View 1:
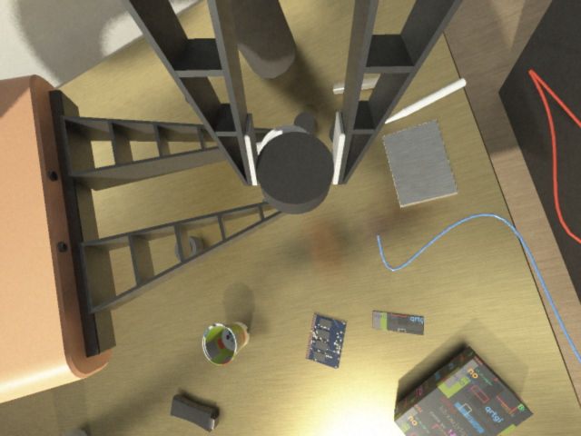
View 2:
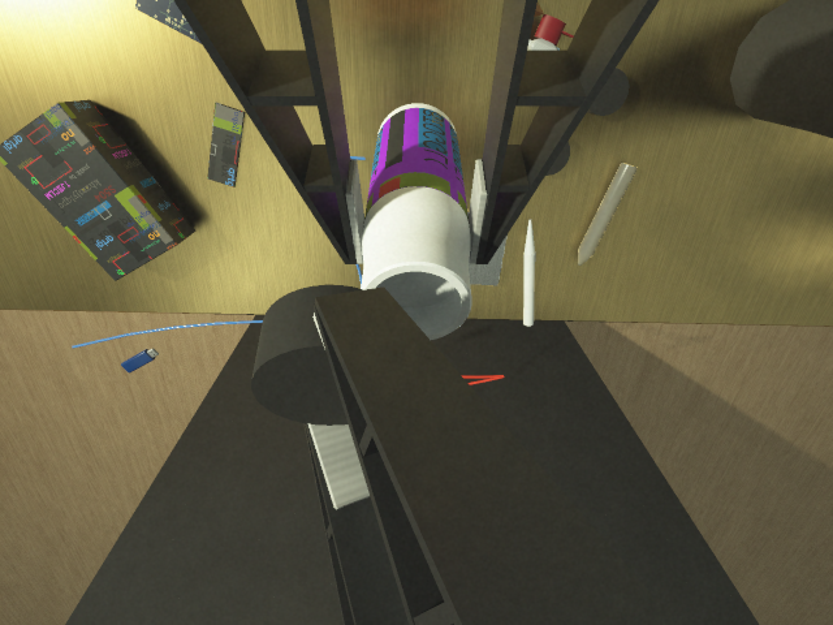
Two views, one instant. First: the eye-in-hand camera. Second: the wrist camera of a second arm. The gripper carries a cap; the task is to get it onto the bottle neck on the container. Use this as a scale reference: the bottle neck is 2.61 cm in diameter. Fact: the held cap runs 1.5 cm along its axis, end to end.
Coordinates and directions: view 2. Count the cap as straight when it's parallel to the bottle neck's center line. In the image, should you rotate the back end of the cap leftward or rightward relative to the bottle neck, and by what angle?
Leftward, 5.5°
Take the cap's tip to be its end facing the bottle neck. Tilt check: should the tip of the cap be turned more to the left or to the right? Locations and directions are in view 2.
right
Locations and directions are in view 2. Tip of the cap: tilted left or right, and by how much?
Left by 5.5°
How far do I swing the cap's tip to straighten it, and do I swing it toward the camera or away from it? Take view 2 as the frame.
3.2°, away from the camera
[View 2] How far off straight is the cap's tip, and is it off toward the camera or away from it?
3.2°, toward the camera
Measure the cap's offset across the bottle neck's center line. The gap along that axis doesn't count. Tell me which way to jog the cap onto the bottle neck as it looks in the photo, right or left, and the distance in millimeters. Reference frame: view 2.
Right, 17.4 millimeters
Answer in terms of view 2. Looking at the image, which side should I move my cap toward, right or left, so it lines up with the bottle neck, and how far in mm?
Right, 17.4 mm
